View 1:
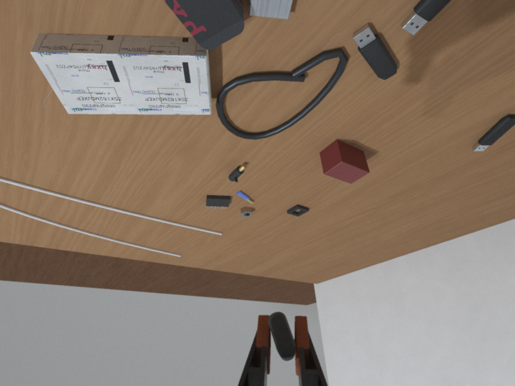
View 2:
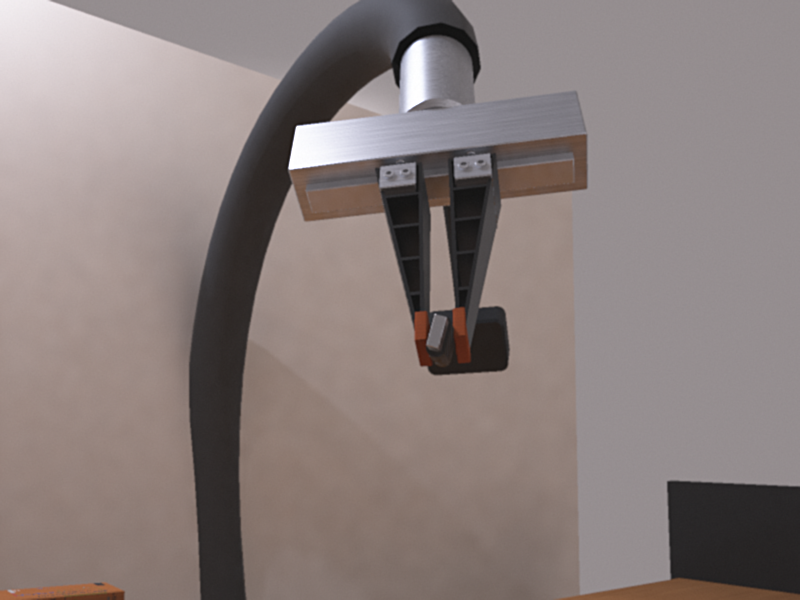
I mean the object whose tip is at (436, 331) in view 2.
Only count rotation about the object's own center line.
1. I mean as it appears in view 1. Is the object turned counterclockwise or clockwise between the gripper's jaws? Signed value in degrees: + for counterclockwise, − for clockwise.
20
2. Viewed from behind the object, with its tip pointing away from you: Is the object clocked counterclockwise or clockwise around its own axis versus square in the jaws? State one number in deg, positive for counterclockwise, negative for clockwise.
20
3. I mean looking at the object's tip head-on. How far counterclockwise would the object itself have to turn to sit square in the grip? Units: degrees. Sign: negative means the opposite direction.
20
